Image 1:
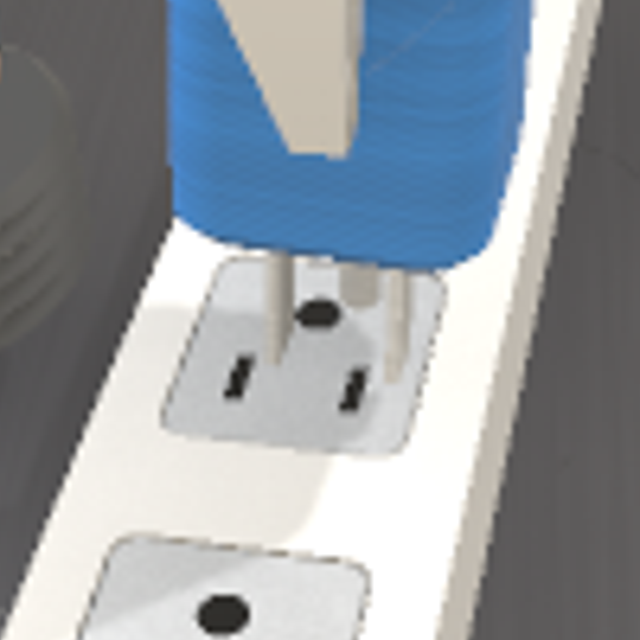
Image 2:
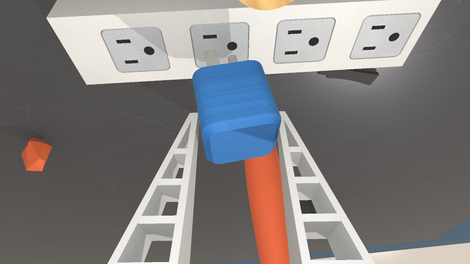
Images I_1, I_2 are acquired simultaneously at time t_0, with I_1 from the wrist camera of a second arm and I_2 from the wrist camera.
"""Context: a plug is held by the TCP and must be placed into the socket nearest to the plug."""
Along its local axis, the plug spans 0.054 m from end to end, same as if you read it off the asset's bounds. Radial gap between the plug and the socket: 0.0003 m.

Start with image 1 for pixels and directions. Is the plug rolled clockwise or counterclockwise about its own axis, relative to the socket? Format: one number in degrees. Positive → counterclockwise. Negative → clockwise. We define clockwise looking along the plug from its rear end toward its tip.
0
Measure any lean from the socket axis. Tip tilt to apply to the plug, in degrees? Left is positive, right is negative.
-5°
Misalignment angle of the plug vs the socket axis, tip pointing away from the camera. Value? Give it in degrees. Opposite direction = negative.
-6
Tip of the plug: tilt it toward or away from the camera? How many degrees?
Away, 6°
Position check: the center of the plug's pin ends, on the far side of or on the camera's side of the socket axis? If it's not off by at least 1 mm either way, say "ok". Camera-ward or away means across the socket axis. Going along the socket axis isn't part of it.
camera's side
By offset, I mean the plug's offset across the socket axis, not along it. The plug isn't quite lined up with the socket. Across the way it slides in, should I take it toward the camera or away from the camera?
away
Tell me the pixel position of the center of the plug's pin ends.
(348, 331)
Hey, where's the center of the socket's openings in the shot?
(307, 350)
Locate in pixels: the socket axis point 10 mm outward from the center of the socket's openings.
(300, 282)
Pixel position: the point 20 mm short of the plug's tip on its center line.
(353, 171)
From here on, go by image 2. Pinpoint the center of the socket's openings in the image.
(220, 46)
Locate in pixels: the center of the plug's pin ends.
(220, 59)
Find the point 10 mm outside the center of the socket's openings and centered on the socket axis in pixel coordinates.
(221, 59)
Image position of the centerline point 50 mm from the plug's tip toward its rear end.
(241, 137)
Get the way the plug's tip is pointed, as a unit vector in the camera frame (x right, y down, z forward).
[-0.20, -0.81, 0.55]
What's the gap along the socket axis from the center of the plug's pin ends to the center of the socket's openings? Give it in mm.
4 mm
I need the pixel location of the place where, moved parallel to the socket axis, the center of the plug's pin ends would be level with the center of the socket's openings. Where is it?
(220, 54)
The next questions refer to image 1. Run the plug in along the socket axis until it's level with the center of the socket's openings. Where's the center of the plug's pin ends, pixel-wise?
(350, 357)
